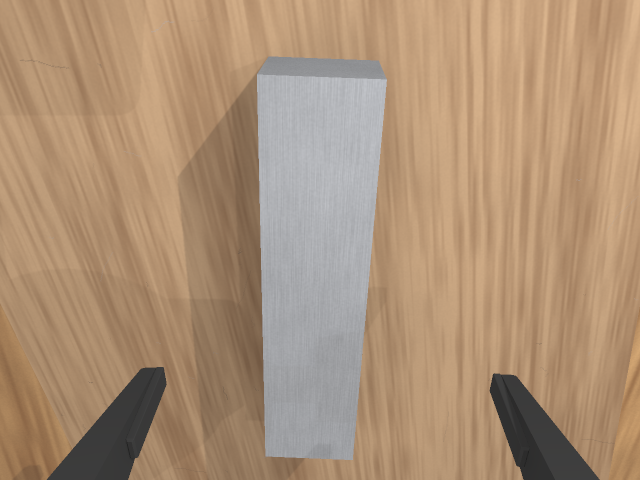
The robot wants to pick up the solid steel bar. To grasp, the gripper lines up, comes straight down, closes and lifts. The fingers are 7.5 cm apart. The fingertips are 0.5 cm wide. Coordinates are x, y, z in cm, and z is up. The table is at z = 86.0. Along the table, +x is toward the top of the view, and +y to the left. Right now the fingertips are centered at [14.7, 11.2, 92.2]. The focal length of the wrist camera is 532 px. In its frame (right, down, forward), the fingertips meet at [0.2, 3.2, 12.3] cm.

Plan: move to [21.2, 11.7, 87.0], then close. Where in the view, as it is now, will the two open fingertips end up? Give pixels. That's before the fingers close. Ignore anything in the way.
[166, 49] and [453, 52]

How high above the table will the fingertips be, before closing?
1.0 cm

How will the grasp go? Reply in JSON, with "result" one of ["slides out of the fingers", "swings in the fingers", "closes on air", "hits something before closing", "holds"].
{"result": "slides out of the fingers"}

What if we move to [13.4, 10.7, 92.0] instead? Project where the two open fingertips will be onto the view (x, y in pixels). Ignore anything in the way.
[195, 407] and [499, 413]

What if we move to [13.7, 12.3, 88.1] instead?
[172, 305] and [414, 310]
